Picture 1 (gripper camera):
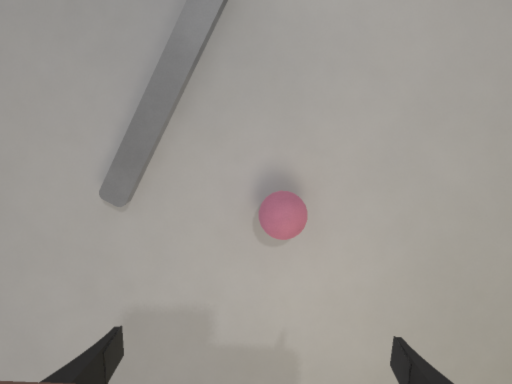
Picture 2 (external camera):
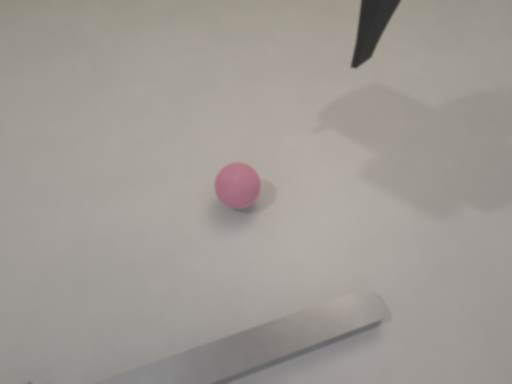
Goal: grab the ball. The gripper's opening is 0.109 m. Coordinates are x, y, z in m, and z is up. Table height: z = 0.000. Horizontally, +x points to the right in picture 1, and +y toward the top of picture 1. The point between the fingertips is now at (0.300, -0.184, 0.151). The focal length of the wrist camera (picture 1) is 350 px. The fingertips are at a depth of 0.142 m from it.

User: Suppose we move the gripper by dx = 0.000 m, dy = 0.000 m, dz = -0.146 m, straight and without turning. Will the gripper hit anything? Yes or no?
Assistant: No

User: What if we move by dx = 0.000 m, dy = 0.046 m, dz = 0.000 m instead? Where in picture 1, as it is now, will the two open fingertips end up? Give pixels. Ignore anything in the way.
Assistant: (112, 233) and (402, 242)
